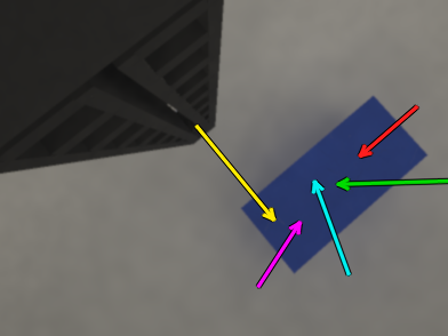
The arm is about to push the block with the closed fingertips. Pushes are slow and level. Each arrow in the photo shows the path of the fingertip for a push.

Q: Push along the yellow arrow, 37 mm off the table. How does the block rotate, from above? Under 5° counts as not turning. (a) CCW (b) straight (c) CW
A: a

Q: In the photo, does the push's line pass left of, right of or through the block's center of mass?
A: Left of it

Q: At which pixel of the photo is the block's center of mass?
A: [328, 182]

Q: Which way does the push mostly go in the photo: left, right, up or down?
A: down

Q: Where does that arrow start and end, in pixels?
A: From [197, 126] to [273, 219]
